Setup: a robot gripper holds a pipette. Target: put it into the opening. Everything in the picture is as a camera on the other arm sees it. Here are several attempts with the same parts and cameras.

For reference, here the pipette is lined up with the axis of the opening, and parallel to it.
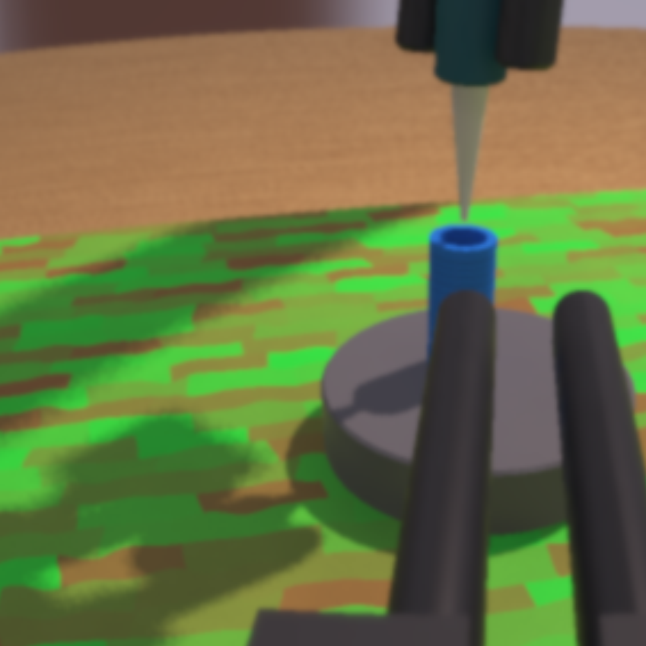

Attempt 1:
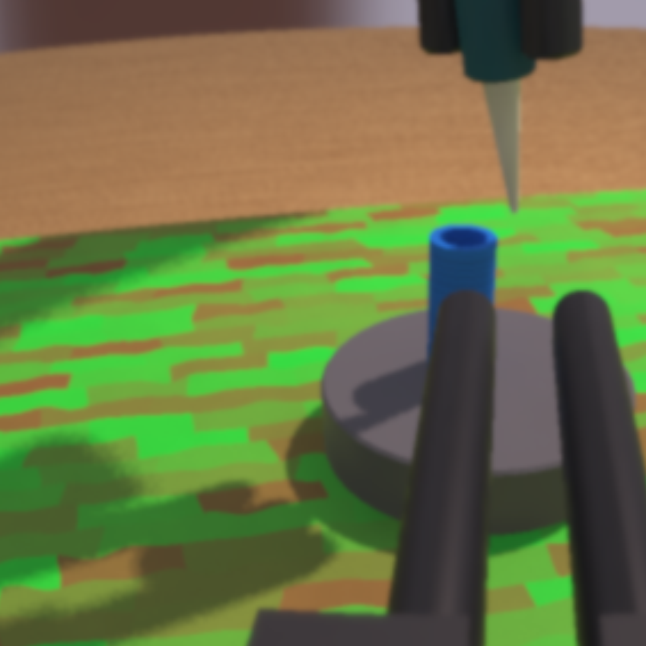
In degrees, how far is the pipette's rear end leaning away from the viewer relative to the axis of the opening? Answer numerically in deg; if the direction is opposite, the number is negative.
-2.9
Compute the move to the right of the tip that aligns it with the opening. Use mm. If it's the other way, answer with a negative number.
-12.7
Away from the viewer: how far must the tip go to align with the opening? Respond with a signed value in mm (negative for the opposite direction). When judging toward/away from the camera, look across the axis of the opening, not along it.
-1.7
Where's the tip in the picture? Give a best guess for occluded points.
(514, 211)
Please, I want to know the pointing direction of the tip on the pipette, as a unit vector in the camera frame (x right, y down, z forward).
[0.09, 0.86, 0.50]

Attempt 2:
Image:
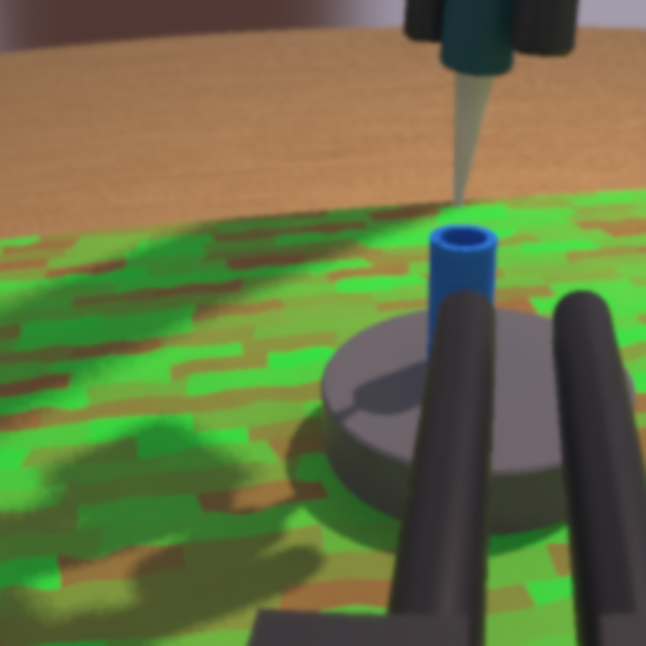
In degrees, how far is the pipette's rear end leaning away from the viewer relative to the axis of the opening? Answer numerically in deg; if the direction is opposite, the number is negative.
-3.3
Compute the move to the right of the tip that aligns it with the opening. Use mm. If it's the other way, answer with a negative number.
1.9
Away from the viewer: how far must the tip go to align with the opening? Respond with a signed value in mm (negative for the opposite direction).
0.9
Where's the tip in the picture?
(457, 206)
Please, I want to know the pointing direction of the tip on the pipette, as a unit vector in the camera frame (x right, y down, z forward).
[-0.14, 0.86, 0.50]

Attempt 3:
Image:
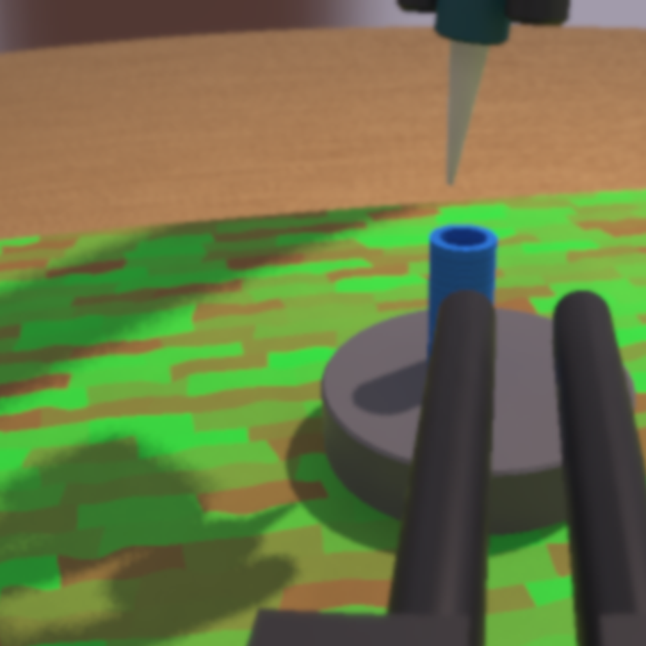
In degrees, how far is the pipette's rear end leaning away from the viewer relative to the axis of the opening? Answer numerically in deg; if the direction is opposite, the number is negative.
0.2
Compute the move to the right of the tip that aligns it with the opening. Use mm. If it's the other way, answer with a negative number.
3.9
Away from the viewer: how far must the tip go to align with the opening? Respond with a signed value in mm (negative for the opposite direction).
5.2
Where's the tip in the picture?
(449, 184)
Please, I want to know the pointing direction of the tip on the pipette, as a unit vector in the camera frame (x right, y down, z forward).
[-0.15, 0.88, 0.44]
